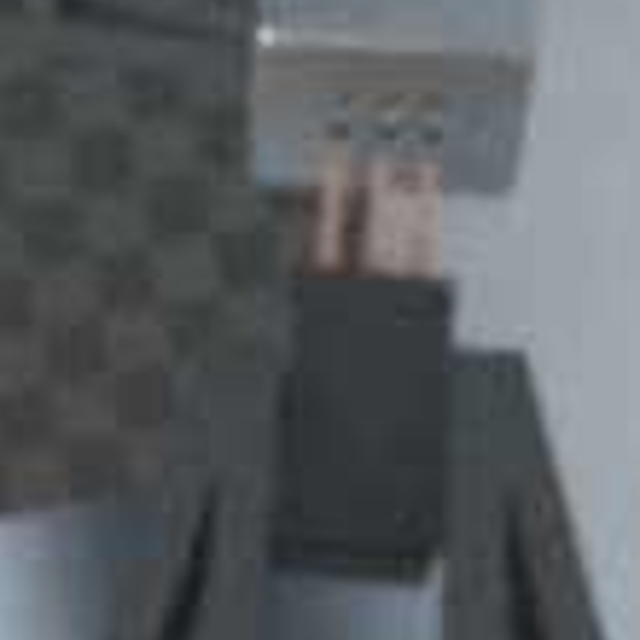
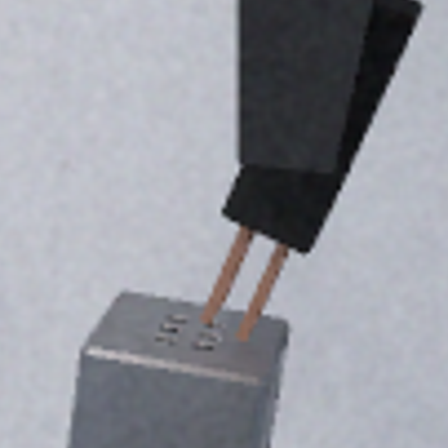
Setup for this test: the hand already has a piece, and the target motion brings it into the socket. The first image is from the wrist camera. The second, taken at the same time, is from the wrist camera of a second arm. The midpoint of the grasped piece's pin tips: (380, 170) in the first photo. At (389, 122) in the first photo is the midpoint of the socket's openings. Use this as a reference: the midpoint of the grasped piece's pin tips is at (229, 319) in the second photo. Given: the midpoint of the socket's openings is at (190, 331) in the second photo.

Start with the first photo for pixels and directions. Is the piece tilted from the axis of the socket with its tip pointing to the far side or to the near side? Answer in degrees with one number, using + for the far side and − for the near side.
-14
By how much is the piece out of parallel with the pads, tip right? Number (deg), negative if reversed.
1
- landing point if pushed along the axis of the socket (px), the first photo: (381, 151)
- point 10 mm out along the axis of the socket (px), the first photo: (384, 266)
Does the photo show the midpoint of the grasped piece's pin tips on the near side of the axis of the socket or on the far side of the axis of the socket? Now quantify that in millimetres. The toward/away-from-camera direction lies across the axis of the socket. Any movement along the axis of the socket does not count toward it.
far side, 2 mm
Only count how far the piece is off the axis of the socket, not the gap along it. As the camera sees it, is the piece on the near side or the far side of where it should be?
the far side
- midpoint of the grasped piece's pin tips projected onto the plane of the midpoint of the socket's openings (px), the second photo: (226, 339)
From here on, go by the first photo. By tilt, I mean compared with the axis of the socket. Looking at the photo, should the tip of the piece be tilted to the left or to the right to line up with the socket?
To the left.
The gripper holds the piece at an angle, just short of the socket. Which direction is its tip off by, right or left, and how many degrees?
Right, 2 degrees
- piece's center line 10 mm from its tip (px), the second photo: (290, 182)
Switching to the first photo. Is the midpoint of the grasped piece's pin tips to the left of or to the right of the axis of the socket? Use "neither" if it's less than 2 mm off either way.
neither
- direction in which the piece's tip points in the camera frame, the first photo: [0.07, -0.94, 0.32]
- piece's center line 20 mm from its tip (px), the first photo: (355, 514)
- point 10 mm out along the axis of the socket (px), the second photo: (212, 184)
